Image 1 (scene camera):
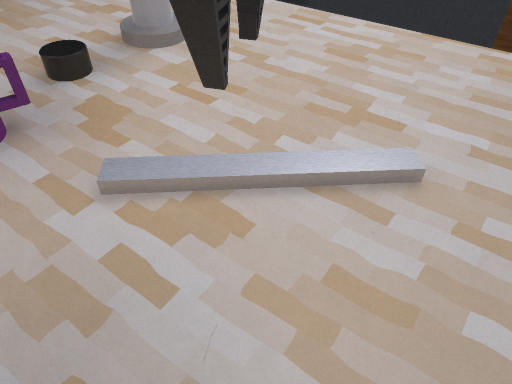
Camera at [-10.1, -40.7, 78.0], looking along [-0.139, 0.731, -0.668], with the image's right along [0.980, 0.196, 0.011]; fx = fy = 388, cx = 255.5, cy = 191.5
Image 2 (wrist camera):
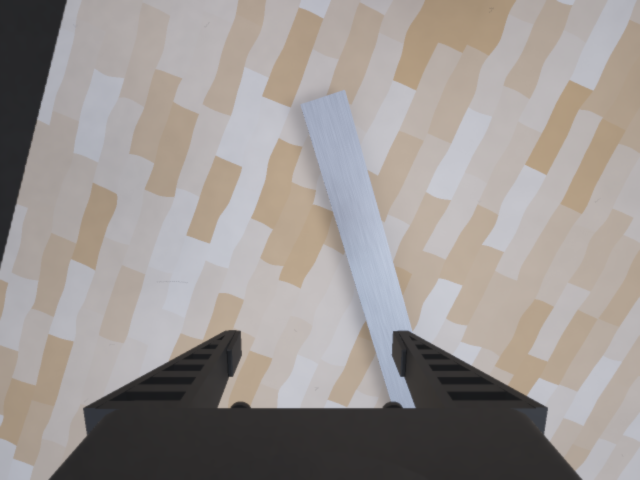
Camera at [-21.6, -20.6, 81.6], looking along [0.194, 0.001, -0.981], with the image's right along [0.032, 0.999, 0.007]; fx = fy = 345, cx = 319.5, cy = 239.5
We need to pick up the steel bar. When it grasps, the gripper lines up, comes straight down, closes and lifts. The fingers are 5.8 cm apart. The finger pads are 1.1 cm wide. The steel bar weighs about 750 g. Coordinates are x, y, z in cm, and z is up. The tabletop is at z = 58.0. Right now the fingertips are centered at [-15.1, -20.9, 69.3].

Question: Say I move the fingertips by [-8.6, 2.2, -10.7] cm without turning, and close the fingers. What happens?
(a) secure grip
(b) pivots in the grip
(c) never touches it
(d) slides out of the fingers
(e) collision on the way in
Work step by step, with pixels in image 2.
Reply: Open fingertips: [301, 136] and [391, 137]
Their height above the table: 0.6 cm
Way in: clear.
The fingers overlap it by 0.7 cm from their tips.
Width at the pads: 3.1 cm
Once gripped, the pads press on it about 15° from head-on.
Weight: about 750 g
Center of mass: [375, 282], 10.2 cm horizontally from the middle of where it's gripped
That's more twist than the pads can resist.
Answer: b

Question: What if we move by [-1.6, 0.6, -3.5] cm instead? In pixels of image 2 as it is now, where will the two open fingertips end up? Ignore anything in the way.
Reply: [267, 276] and [388, 276]
